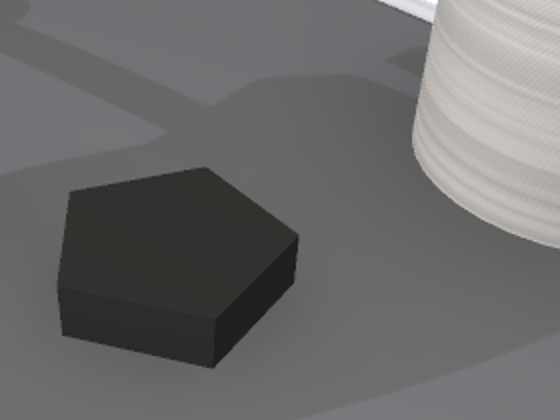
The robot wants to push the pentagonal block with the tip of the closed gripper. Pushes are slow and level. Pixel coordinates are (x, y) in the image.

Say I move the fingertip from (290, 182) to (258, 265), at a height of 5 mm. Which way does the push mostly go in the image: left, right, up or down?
down

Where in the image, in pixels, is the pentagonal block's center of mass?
(169, 260)

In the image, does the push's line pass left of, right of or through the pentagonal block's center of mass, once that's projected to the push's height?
Right of it

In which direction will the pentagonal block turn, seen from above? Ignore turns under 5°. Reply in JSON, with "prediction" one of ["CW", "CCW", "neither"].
{"prediction": "CW"}
